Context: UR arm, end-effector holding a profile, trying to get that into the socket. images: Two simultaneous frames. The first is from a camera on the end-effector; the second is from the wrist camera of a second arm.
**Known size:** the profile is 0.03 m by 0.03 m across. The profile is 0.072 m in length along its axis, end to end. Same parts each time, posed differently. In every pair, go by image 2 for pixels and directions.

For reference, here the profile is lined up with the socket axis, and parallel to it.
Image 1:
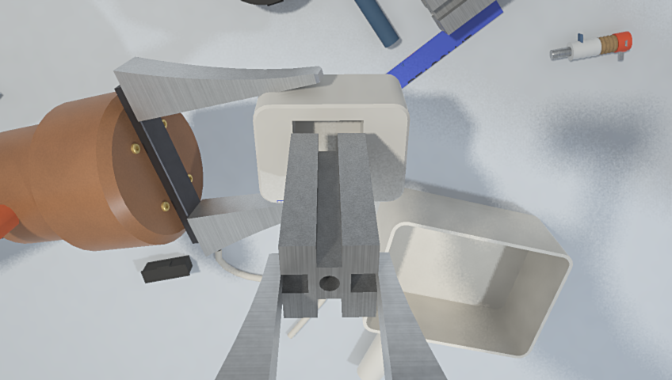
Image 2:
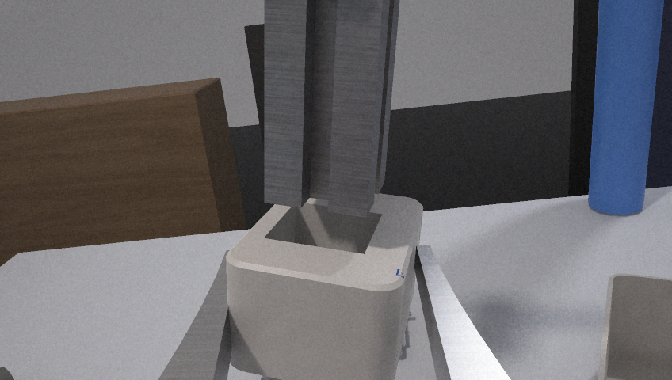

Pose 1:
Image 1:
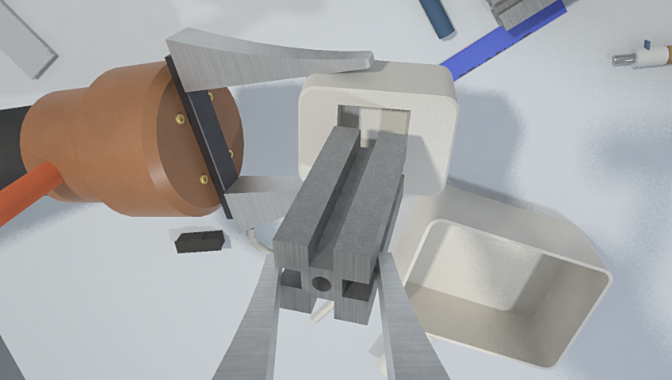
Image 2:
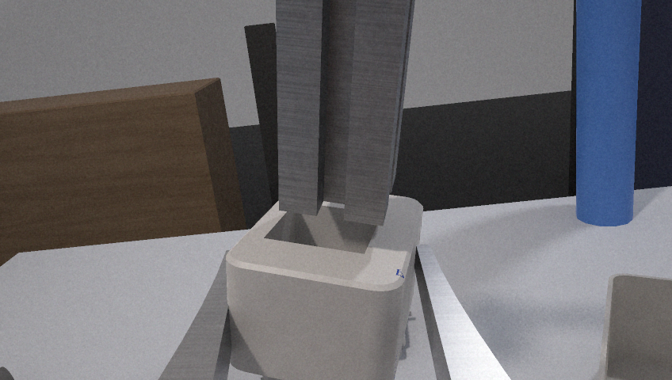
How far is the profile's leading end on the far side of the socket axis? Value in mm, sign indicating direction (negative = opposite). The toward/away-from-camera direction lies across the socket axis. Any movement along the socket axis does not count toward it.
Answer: -1.0
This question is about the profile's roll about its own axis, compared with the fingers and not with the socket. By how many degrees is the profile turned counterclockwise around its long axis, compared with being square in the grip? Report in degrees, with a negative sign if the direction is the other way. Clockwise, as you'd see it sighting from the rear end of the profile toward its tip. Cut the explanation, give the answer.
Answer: 0
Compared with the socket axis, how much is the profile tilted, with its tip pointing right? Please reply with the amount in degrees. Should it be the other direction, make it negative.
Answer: 0
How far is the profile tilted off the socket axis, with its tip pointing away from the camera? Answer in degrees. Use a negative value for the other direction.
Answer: +10
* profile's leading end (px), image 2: (340, 192)
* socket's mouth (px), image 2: (326, 225)
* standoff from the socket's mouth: 11.8 mm

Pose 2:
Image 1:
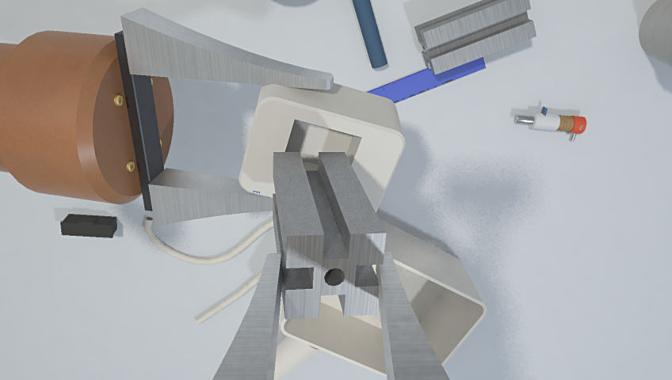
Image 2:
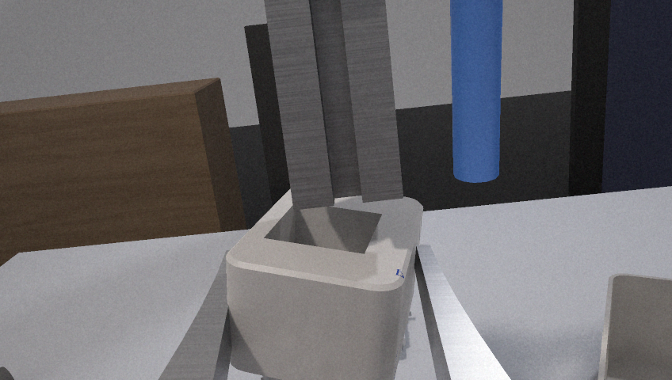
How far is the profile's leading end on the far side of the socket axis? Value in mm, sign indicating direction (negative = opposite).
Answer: -4.2
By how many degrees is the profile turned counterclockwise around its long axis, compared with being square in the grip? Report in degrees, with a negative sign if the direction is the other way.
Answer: -4
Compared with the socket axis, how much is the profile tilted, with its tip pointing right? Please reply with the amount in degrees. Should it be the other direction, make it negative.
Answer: +10
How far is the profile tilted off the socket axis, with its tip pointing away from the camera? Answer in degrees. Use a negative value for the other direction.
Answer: -8
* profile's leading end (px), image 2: (348, 191)
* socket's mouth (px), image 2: (326, 225)
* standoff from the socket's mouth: 13.3 mm

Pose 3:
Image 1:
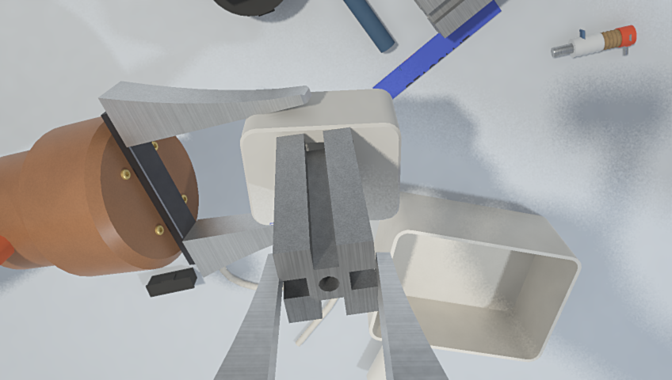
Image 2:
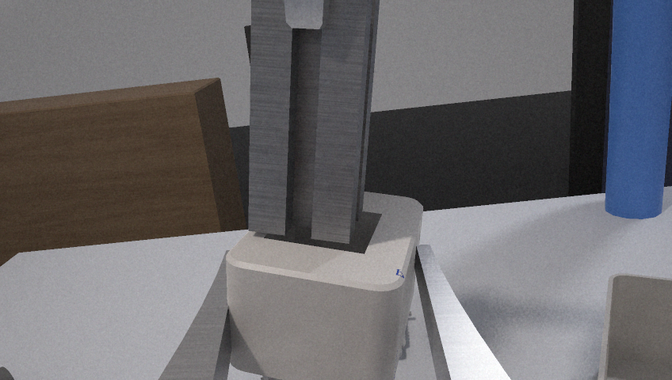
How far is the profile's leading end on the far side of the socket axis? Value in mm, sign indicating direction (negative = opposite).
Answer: +1.4
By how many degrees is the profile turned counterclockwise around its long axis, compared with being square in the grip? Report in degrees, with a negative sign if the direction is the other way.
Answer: +6
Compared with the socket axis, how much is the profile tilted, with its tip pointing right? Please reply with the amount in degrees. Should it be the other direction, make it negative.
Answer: -1
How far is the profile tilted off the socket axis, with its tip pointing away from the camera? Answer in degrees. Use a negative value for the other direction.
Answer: -3
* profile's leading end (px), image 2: (309, 219)
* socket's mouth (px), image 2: (326, 225)
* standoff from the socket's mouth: 1.1 mm

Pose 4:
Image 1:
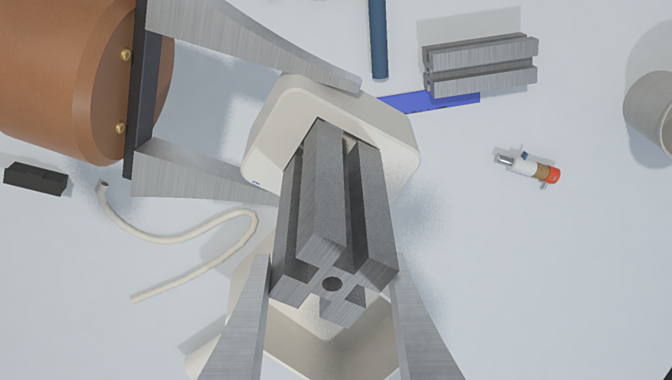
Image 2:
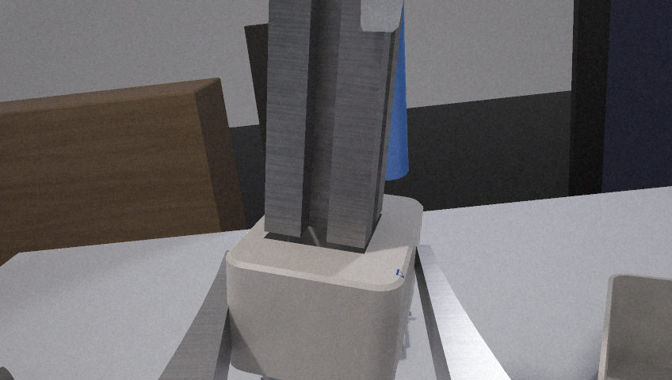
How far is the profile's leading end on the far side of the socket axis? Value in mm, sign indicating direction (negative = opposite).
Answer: +0.1
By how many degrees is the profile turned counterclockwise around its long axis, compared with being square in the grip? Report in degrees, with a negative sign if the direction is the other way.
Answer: -31
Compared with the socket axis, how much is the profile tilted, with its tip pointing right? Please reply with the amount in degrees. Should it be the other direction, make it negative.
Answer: -1
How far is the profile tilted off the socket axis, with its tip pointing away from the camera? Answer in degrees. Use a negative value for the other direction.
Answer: 0
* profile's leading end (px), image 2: (326, 219)
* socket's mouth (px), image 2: (326, 225)
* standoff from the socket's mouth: 1.8 mm
